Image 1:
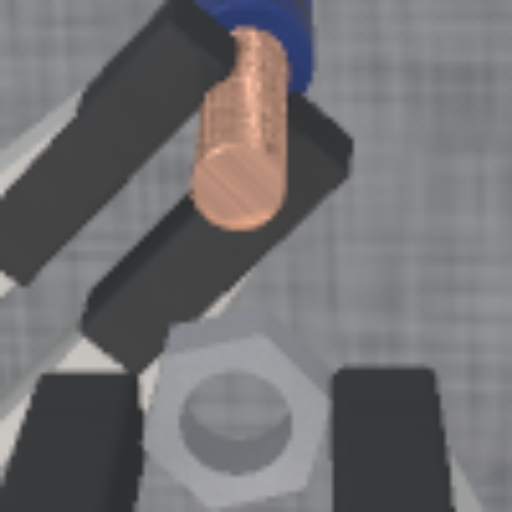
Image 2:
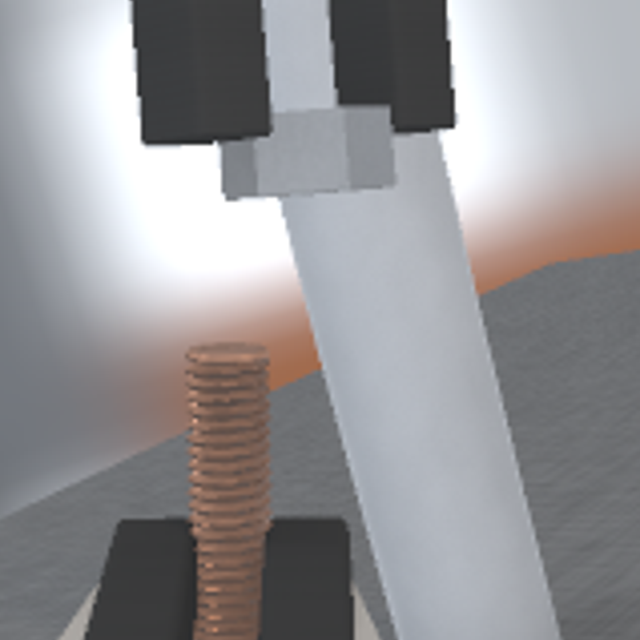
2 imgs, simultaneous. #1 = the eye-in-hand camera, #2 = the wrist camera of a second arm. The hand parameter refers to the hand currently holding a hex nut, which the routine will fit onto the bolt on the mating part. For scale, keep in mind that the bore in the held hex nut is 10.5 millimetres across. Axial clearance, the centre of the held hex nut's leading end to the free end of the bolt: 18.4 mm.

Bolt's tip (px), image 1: (238, 188)
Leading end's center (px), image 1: (239, 389)
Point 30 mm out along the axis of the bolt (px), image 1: (229, 319)
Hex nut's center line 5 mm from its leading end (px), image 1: (237, 409)
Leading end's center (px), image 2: (309, 194)
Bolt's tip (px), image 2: (227, 349)
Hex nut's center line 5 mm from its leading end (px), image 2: (305, 147)
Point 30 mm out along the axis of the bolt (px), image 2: (226, 84)
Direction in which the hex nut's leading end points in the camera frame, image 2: [0.08, 0.98, 0.18]
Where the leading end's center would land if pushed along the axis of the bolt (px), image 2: (309, 363)
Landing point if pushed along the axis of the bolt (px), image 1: (243, 306)
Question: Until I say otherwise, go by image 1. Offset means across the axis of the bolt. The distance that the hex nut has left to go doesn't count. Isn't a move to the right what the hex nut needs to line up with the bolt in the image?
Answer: No
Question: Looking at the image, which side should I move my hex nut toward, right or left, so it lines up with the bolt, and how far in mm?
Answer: Left, 1.3 mm
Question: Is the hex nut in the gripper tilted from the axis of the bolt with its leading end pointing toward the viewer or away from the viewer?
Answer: Away
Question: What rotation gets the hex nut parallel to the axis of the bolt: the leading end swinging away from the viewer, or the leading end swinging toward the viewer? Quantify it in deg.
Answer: Toward, 6.5°
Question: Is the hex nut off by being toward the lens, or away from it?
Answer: Away from the lens, 13.3 mm.
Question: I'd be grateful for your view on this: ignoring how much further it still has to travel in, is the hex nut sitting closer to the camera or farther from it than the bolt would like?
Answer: farther
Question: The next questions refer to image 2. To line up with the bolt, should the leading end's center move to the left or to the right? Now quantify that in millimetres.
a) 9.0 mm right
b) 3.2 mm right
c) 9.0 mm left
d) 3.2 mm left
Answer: c
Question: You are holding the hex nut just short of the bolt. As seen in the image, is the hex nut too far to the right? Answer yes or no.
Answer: Yes
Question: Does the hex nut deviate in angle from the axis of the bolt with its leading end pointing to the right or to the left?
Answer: Right
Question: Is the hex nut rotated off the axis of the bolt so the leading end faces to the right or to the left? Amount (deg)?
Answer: Right, 4.7°
